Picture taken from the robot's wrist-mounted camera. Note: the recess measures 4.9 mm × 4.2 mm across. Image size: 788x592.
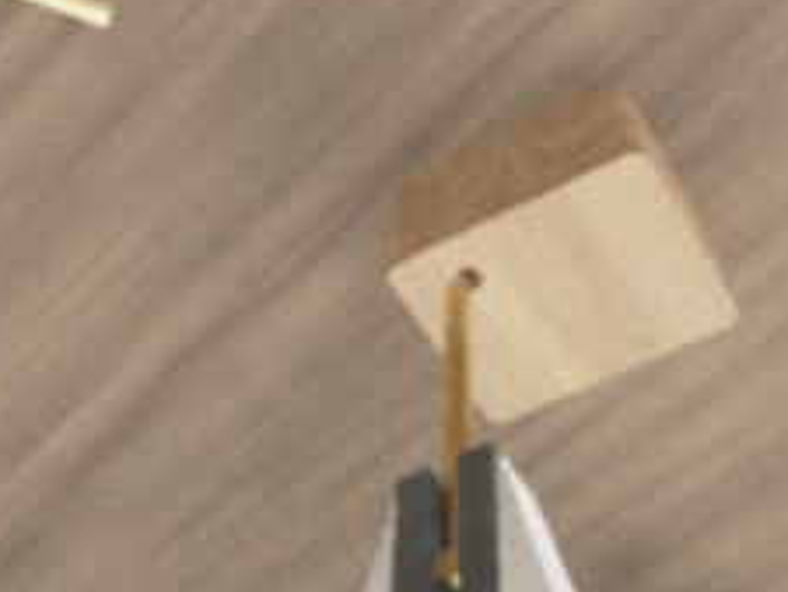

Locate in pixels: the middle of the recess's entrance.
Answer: (468, 280)

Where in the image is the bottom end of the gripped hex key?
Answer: (457, 287)

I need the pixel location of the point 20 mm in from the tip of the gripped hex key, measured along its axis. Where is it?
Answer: (457, 372)

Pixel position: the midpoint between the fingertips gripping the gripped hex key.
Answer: (464, 488)

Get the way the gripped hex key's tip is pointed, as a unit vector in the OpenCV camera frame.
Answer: [0.04, -0.38, 0.92]

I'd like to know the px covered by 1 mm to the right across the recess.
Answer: 6.1

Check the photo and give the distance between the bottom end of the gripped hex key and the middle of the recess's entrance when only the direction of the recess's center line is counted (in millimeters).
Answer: 4

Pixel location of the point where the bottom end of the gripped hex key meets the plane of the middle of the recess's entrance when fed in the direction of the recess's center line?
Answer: (457, 273)

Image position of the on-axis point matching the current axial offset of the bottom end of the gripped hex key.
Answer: (469, 294)

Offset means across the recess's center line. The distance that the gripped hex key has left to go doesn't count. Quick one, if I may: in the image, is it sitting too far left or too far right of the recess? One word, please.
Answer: left

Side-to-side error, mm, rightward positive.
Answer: -2 mm

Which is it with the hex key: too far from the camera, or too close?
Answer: Too close to the camera, 1 mm.

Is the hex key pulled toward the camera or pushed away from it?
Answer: pulled

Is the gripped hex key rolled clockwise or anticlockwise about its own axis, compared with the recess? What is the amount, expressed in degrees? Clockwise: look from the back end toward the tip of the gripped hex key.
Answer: Unclear from this view: probably between 8° clockwise and 30° anticlockwise. A closer look or another angle would help.
